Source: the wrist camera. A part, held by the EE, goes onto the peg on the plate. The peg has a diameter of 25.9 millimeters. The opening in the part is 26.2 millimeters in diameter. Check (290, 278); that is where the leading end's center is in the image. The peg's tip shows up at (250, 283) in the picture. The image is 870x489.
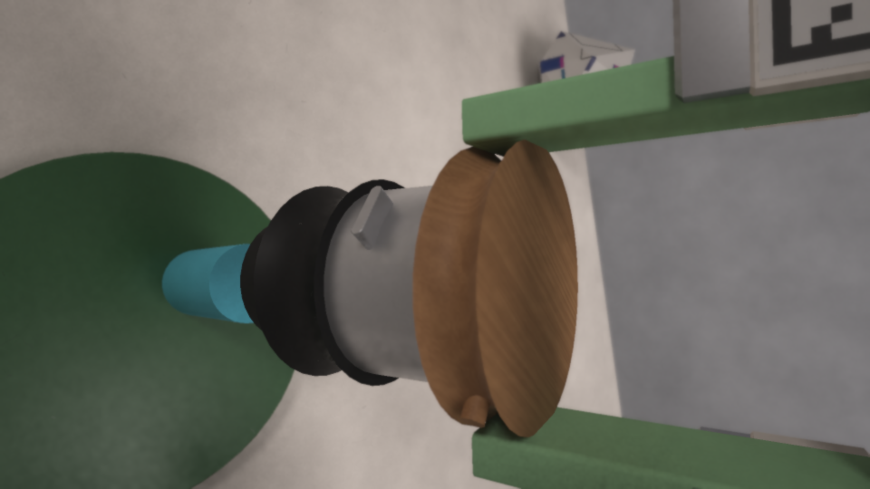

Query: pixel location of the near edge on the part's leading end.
(239, 278)
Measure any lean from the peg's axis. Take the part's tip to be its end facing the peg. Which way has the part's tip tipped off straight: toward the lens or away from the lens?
Toward the lens, by 13°.
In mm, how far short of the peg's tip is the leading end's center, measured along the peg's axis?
29 mm
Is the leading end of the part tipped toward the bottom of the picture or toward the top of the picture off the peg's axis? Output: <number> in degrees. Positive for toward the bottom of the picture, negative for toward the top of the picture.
-1
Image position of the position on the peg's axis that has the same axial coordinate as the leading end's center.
(295, 283)
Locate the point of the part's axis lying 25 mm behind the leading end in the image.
(359, 280)
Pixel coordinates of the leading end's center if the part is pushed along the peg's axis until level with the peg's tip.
(245, 278)
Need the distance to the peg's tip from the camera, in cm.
16.6 cm
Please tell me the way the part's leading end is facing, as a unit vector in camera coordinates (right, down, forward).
[-0.85, 0.02, 0.52]
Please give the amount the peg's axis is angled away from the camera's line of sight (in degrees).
24 degrees
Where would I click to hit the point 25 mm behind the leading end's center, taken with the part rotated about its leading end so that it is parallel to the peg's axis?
(341, 278)
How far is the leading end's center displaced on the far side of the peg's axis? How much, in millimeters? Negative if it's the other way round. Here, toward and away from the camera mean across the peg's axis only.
-2
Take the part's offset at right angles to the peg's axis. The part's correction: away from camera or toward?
Away from the camera.
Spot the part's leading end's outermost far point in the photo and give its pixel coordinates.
(332, 279)
